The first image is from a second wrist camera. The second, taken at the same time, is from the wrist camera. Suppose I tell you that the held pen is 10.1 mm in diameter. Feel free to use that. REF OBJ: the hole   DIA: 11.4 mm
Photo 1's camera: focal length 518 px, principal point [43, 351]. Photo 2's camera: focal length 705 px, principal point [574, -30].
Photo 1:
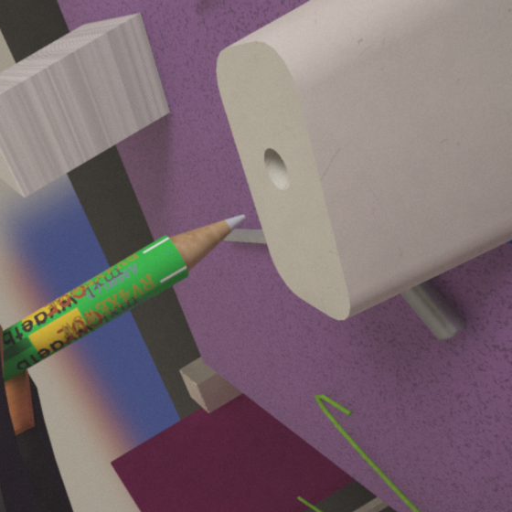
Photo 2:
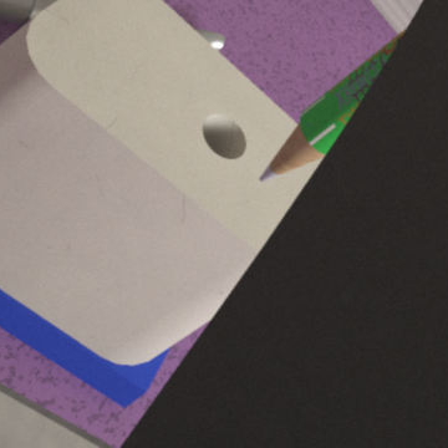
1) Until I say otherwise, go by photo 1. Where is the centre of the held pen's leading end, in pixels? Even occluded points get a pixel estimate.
[244, 216]
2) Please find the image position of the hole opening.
[276, 169]
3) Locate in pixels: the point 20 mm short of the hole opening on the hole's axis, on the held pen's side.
[204, 207]
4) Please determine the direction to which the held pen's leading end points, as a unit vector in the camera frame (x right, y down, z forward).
[0.86, -0.49, -0.13]
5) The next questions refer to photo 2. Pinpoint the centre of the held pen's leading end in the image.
[261, 179]
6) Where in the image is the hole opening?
[224, 136]
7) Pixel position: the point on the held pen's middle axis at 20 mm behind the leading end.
[338, 118]
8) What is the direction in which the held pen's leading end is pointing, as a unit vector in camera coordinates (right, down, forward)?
[-0.77, 0.60, 0.20]
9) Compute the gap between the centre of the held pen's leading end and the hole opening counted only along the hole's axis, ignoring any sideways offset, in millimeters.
21 mm
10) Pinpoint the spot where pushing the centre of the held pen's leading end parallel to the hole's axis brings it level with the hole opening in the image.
[182, 235]
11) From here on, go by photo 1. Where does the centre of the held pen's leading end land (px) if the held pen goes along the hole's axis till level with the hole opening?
[338, 168]
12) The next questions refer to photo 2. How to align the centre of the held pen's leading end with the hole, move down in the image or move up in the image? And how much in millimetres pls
Up, 11 mm
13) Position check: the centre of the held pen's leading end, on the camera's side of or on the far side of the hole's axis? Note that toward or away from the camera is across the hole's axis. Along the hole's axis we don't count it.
Camera's side
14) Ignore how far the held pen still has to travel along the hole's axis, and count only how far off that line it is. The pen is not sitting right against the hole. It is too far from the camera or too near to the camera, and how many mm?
Too near to the camera, by 25 mm.
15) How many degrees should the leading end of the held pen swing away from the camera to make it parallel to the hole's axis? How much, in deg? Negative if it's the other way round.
-1
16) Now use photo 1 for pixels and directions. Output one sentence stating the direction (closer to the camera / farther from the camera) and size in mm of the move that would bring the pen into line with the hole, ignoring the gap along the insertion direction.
Move it 27 mm farther from the camera.
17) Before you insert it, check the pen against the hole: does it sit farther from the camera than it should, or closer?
Closer
